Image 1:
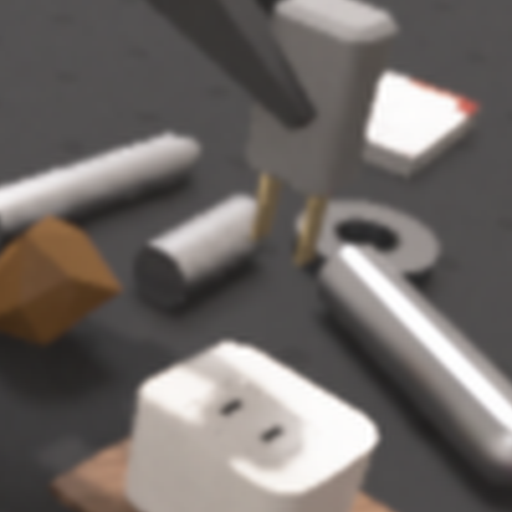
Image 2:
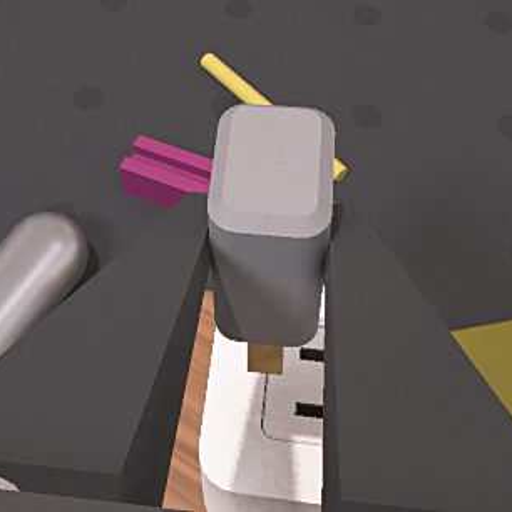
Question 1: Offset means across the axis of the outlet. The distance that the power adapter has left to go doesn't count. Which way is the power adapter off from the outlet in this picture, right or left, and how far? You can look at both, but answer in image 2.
Left, 10 mm
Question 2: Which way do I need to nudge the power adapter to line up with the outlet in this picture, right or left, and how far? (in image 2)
Right, 10 mm
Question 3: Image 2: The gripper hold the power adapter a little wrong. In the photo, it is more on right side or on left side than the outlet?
Left side
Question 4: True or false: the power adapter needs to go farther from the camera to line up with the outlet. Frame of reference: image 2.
True
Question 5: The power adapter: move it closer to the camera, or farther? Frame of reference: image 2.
Farther
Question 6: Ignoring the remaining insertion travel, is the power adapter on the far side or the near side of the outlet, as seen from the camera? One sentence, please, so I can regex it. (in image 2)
It is on the near side.
